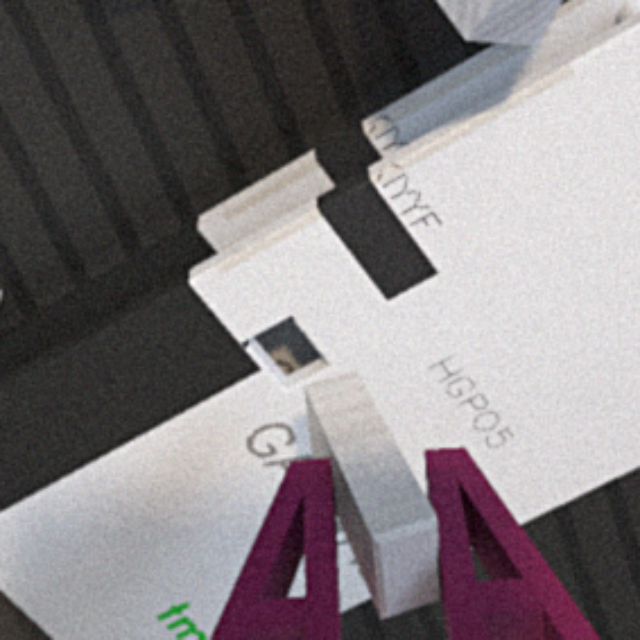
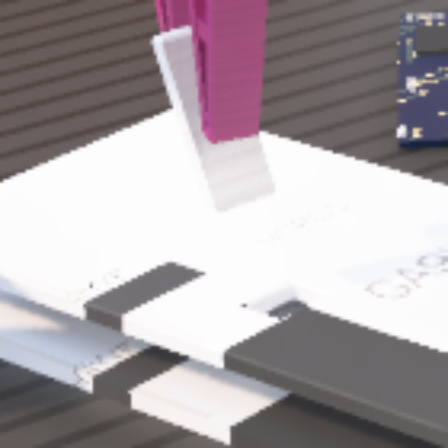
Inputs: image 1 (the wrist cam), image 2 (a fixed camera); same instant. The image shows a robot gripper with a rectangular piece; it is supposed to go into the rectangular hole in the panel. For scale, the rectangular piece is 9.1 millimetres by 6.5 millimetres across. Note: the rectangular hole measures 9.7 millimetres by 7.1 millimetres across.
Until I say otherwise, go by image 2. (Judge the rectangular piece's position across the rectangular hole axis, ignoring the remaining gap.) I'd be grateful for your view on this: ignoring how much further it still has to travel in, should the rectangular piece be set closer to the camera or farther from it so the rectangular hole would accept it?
closer

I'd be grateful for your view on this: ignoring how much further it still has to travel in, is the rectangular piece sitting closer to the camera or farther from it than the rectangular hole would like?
farther

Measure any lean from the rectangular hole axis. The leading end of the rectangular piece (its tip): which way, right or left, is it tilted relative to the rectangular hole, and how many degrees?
Right, 13°

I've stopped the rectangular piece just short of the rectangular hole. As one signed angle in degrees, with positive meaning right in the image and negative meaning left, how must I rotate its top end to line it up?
13°

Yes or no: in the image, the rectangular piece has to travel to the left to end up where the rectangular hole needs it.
No

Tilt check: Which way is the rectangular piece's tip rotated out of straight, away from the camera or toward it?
The tip is rotated 12° toward the camera.

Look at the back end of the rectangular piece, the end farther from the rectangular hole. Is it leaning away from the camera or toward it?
Away

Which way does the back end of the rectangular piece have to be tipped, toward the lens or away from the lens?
Toward the lens
